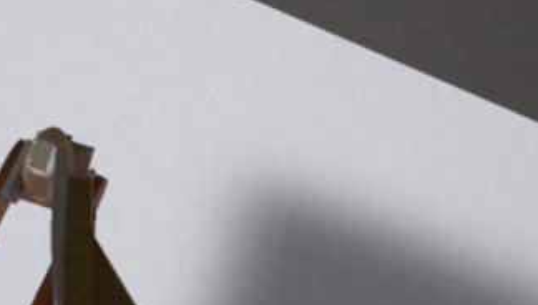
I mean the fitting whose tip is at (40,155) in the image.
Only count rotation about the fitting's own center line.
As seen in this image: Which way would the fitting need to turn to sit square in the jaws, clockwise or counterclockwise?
Clockwise
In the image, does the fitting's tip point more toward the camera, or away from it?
Toward
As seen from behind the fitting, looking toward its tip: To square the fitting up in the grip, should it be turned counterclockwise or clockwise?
Counterclockwise
